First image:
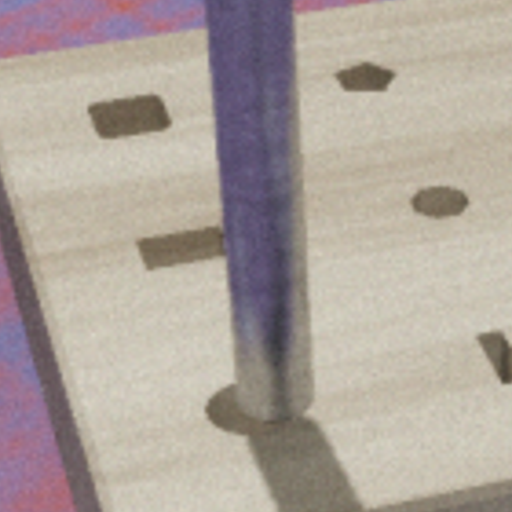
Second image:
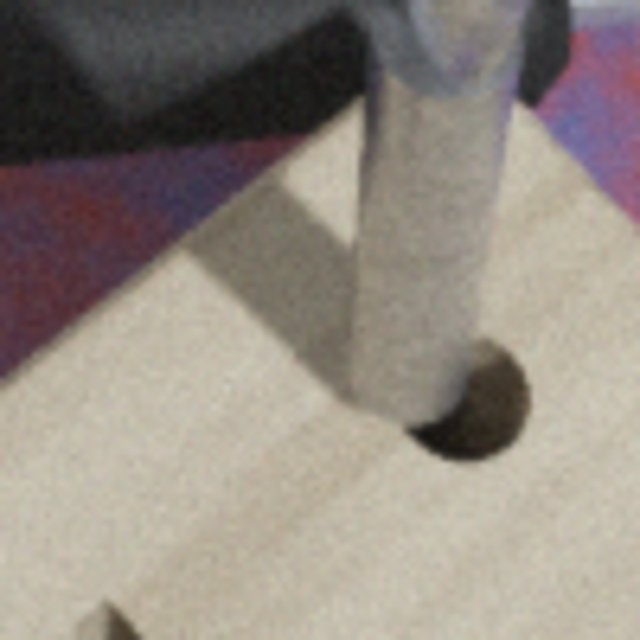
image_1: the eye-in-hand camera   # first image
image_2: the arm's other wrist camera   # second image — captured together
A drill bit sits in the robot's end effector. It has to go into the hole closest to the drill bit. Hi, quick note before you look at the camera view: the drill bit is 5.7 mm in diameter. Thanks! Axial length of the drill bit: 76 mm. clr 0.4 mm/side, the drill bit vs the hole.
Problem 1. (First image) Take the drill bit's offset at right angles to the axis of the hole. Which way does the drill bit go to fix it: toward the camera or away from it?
Away from the camera, 1.8 mm.

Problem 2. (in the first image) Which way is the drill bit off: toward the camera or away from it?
Toward the camera, 1.8 mm.

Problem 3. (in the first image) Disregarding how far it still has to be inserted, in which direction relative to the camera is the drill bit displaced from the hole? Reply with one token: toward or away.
toward

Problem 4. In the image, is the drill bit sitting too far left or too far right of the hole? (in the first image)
Right

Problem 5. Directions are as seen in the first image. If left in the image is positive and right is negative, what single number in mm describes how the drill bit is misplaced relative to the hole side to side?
-2.0 mm
